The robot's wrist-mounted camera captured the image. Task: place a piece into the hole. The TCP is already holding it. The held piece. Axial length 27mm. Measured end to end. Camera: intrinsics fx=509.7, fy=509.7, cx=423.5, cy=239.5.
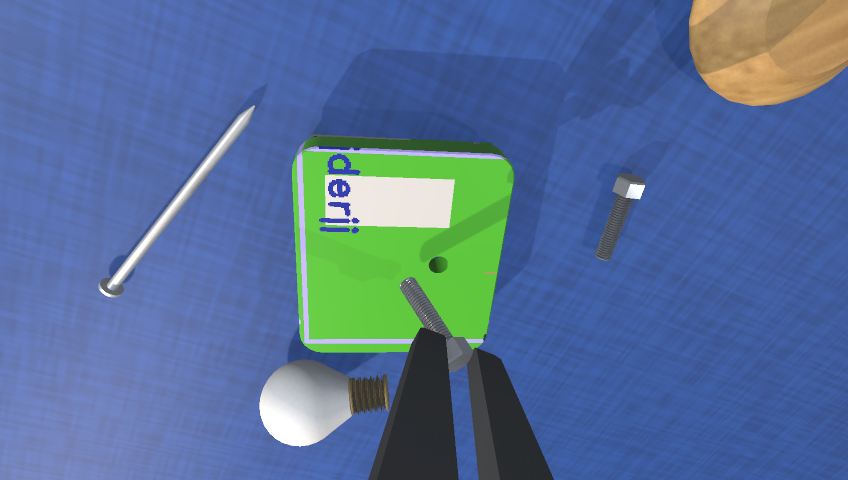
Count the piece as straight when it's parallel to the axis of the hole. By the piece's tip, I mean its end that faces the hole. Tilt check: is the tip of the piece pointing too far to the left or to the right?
left
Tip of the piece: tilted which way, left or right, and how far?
21° to the left
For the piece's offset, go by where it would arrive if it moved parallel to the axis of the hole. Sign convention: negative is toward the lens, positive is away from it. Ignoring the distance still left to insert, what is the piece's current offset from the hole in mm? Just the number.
0.7
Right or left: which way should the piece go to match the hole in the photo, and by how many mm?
Right, 9.2 mm
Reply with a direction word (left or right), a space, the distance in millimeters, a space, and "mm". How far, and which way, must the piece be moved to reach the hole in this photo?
right 9.2 mm
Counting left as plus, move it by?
-9.2 mm
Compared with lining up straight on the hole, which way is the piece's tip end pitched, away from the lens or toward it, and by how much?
Toward the lens, 23°
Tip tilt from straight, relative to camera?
23° toward the camera.
